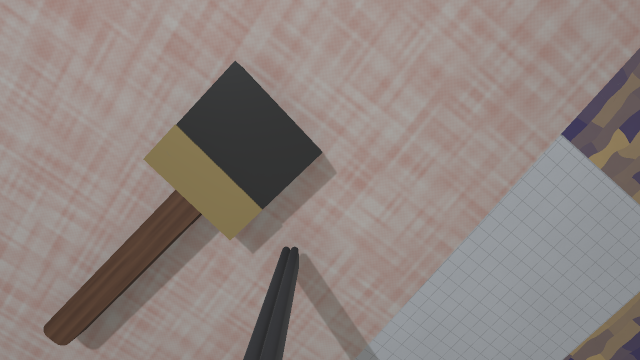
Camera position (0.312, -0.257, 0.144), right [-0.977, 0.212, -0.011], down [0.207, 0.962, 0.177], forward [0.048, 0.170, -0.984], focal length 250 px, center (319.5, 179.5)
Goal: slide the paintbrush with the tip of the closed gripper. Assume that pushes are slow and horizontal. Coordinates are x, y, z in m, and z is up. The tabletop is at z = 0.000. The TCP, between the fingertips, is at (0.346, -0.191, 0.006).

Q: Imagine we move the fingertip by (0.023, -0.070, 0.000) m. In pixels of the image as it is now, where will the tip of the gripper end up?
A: (221, 151)

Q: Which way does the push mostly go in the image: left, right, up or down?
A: up

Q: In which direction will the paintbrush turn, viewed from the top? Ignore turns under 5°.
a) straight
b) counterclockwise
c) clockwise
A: b

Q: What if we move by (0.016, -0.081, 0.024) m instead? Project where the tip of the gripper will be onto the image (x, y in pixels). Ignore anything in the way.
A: (209, 126)

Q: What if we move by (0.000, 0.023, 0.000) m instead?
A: (299, 292)
